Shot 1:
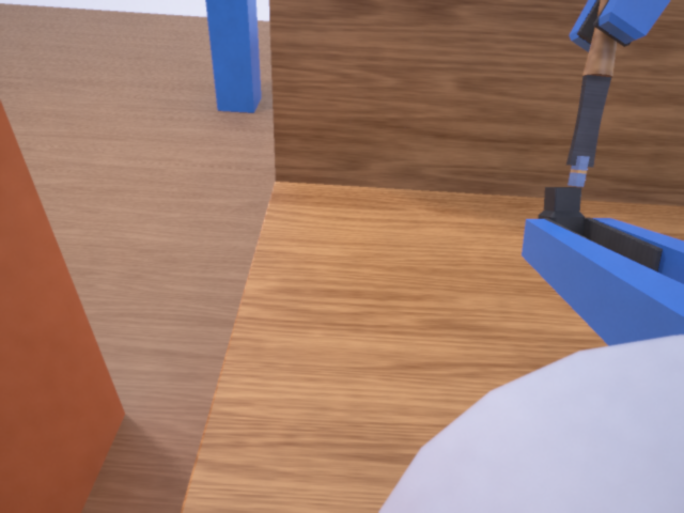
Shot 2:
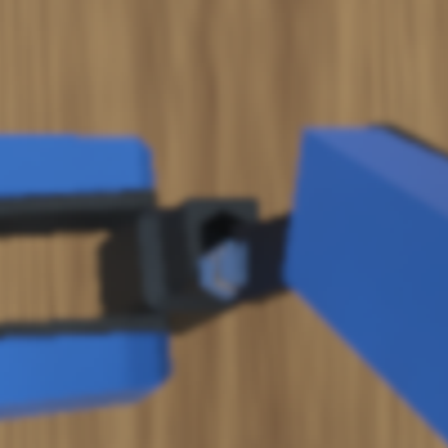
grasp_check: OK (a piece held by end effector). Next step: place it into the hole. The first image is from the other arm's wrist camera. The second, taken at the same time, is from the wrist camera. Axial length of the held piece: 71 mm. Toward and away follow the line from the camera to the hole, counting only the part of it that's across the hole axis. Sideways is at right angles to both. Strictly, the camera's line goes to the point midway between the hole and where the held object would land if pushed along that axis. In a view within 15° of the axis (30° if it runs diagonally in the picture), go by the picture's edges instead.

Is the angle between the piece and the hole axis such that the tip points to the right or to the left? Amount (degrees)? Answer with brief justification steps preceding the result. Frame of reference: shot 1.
Tip at [575, 186]
30 mm back along its center line: [595, 87]
If it were straight, that would be at [583, 87]
The difference has a component of 12.2 px to the right
At about 3.71 px/mm, that's 12.2 / 3.71 = 3.3 mm
Its tail end leans asin(3.3 / 30) = 6° that way, so its tip points to the left
Answer: 6 degrees left
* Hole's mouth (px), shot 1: [563, 187]
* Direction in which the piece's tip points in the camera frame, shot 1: [-0.10, 0.97, 0.20]
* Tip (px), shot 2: [222, 272]
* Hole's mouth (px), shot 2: [225, 237]
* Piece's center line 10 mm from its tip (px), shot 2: [261, 260]
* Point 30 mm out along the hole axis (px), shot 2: [364, 154]
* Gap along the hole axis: 0.4 mm
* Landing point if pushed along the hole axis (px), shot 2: [220, 273]
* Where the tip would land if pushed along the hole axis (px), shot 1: [575, 187]

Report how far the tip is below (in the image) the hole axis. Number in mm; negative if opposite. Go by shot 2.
2.8

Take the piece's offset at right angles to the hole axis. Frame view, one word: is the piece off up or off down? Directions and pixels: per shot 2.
down
